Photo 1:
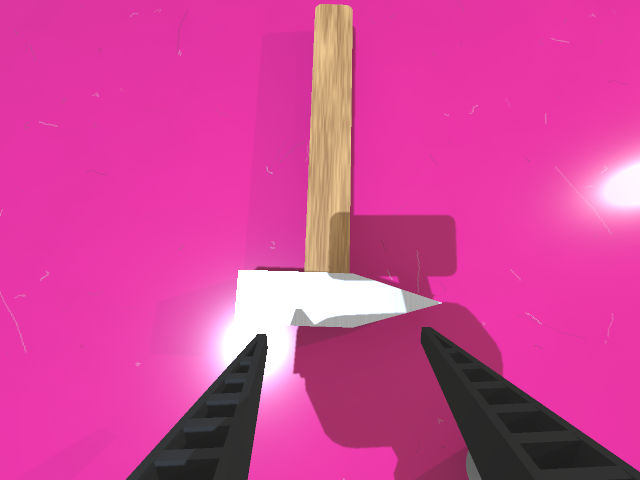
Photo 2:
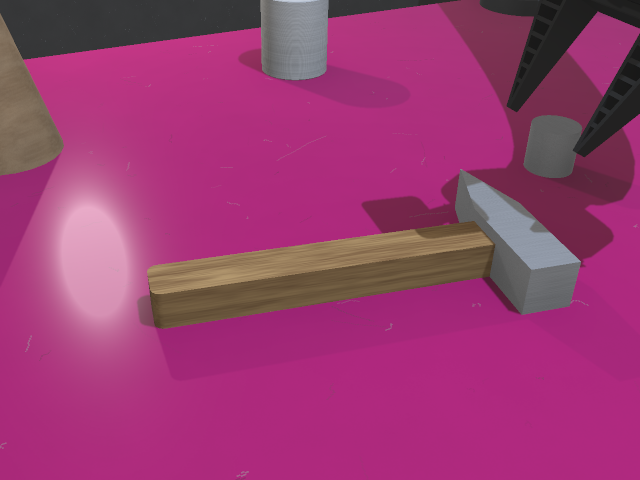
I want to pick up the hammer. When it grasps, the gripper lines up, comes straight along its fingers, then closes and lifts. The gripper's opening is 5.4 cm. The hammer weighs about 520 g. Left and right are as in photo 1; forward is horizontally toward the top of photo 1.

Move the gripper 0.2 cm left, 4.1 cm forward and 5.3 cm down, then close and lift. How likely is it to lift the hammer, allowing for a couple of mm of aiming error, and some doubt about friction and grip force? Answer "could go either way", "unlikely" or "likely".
could go either way
